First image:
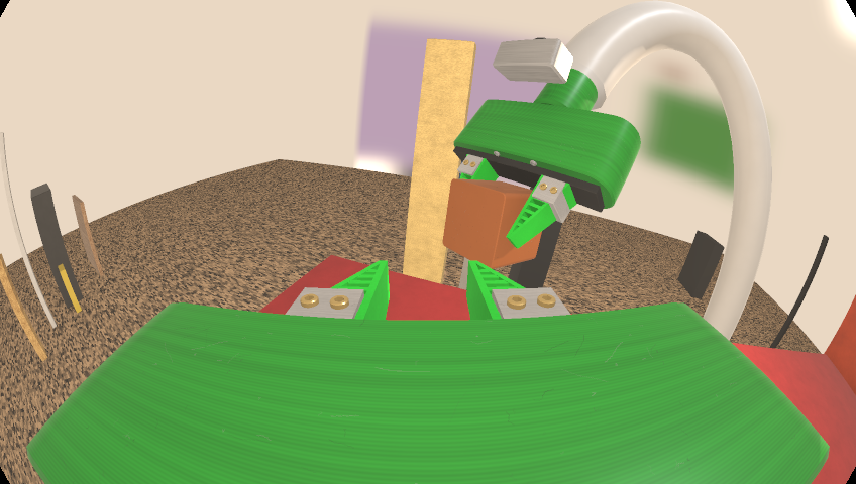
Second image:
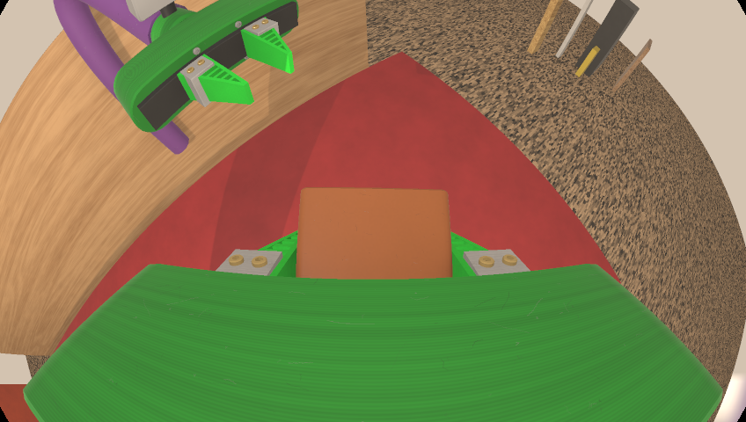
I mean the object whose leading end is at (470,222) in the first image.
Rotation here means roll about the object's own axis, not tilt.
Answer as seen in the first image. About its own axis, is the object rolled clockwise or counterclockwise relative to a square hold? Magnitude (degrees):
counterclockwise, 3°
